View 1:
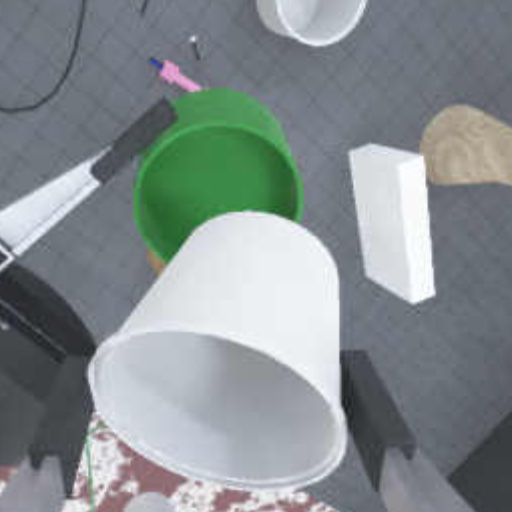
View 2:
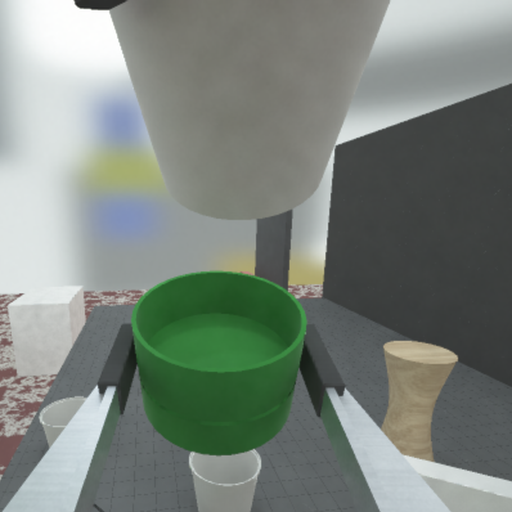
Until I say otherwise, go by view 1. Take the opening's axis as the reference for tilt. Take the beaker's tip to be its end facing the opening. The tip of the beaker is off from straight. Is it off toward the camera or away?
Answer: toward
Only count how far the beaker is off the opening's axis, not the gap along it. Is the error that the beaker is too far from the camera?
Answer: Yes
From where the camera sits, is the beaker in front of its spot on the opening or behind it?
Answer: behind
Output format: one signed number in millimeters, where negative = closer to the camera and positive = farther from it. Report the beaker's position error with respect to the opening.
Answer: 2.1
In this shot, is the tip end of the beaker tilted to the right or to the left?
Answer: It's tilted to the right.
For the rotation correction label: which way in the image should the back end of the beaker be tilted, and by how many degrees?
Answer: Right, 19°
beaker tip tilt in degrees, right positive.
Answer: 19
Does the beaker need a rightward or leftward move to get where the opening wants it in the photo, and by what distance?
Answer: Leftward, 9.4 mm
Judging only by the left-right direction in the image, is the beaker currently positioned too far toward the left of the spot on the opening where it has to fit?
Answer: No
